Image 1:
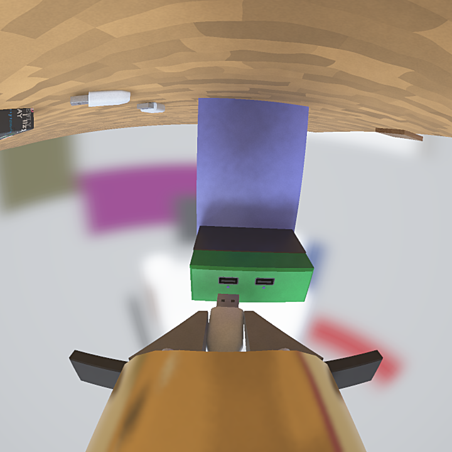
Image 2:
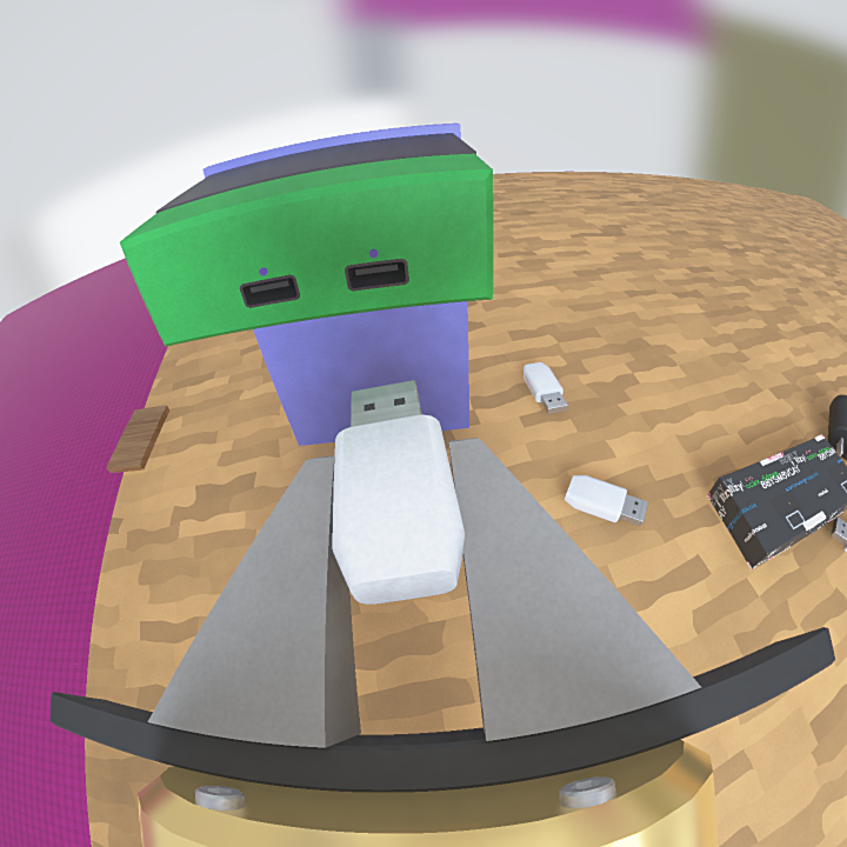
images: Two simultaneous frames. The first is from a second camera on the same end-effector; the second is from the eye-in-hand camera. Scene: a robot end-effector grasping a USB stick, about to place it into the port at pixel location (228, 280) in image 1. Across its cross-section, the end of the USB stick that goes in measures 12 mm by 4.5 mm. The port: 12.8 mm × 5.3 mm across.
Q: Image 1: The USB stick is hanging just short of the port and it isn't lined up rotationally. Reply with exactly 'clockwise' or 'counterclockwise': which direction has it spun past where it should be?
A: counterclockwise

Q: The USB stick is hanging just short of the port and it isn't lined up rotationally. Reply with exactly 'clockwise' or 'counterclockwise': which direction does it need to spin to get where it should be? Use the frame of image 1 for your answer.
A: clockwise

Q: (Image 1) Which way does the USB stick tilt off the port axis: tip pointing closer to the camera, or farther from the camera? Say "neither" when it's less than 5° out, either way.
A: neither

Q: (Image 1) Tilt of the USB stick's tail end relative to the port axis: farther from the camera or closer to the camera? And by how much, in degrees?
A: 3.4° farther

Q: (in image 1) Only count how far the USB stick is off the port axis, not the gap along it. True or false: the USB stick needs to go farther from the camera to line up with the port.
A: True

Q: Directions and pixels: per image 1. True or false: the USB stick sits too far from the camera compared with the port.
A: False

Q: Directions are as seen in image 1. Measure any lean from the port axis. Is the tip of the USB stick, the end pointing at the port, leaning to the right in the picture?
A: Yes

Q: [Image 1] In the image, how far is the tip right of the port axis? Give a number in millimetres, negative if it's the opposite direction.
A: +0.1
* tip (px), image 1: [228, 296]
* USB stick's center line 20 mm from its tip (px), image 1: [226, 323]
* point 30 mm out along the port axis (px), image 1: [228, 310]
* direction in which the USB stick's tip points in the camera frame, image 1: [0.07, -0.45, 0.89]
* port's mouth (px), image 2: [377, 274]
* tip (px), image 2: [385, 394]
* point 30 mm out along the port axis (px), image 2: [373, 350]
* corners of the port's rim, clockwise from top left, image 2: [347, 268], [404, 261], [406, 281], [351, 288]
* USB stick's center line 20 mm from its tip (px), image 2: [392, 475]
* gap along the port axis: 29.2 mm
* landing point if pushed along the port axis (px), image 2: [385, 314]
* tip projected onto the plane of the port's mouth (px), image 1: [228, 268]

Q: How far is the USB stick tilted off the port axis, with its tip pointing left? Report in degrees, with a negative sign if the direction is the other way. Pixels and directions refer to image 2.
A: +2.7
